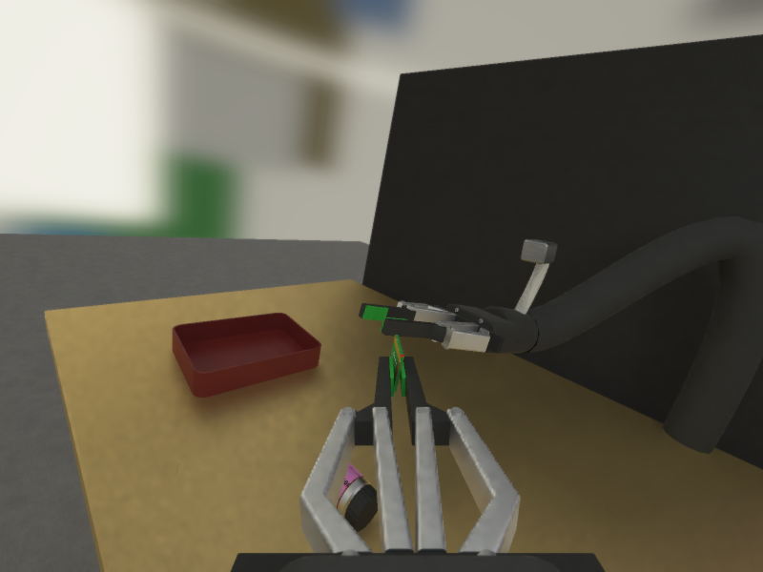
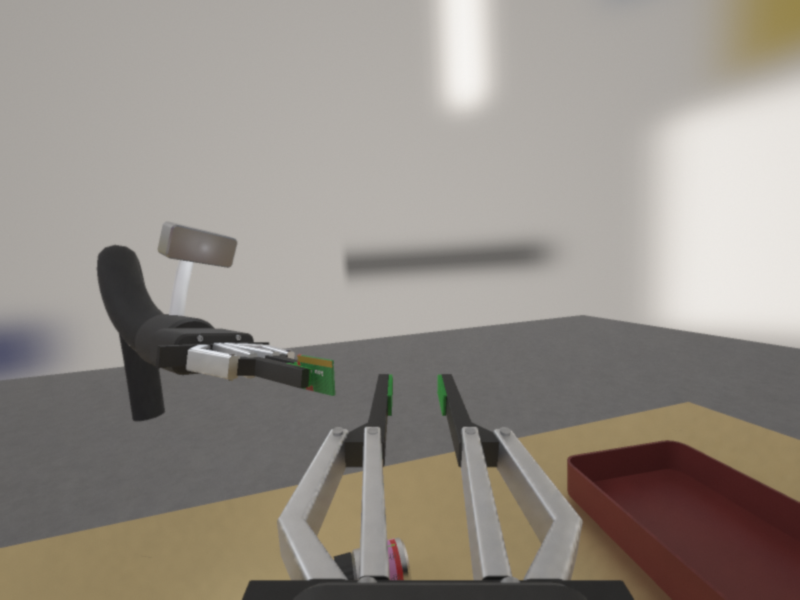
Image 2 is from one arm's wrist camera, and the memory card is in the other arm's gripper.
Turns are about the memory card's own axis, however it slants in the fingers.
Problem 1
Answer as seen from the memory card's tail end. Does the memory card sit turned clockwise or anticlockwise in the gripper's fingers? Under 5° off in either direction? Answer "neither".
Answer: Clockwise
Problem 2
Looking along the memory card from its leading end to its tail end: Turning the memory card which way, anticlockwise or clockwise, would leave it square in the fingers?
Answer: Clockwise
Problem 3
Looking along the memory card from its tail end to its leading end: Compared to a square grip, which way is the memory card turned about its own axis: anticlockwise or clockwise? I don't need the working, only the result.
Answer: Clockwise
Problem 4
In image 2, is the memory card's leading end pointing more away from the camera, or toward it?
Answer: Toward
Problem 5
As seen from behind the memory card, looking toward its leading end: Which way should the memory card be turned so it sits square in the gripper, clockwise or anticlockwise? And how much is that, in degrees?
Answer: Anticlockwise, 11°
